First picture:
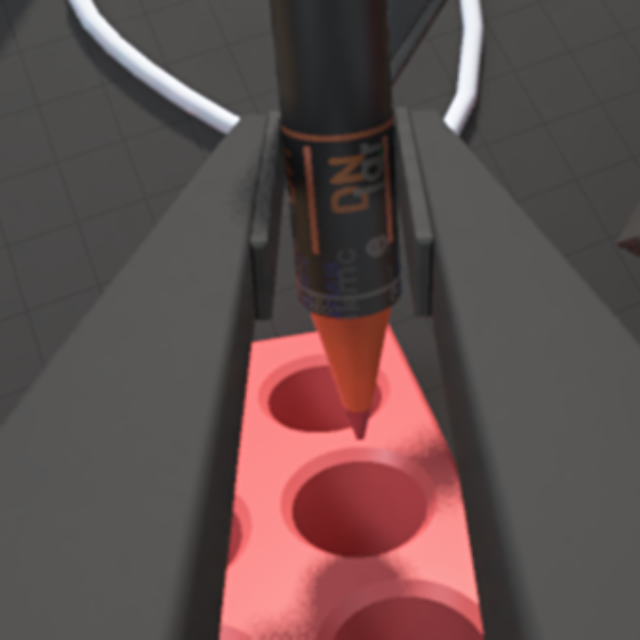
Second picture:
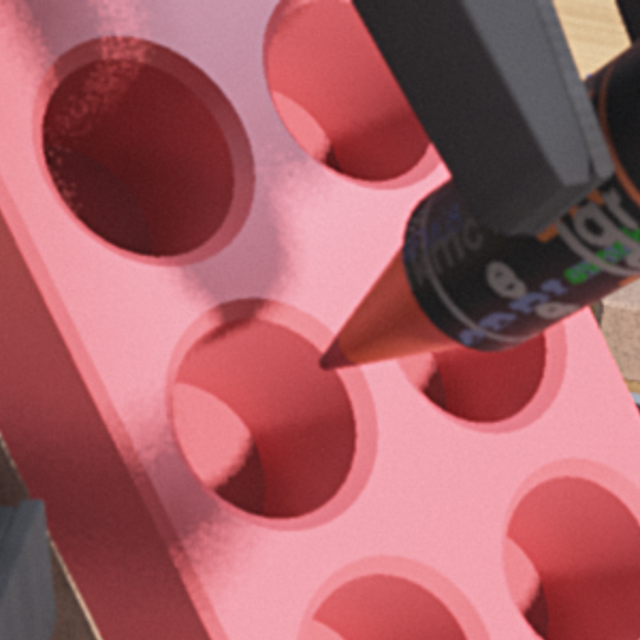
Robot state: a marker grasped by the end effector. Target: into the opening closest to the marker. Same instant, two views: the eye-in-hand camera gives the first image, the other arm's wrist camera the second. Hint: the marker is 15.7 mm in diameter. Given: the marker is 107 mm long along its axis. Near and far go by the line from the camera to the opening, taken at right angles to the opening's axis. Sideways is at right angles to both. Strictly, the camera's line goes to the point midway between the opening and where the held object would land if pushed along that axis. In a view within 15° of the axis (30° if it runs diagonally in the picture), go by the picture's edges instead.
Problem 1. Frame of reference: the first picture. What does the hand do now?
It's lined up and straight, so slide it straight in.
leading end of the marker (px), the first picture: [360, 437]
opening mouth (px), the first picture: [358, 498]
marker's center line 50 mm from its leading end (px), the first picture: [339, 149]
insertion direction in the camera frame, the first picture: [0.08, 0.92, 0.39]
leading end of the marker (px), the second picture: [325, 363]
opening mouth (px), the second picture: [274, 413]
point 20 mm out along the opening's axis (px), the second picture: [370, 352]
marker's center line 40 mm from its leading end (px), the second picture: [565, 211]
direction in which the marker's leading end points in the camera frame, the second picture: [-0.49, 0.18, 0.85]
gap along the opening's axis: 14 mm
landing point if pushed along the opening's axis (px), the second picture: [262, 404]
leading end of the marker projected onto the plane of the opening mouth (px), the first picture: [365, 502]
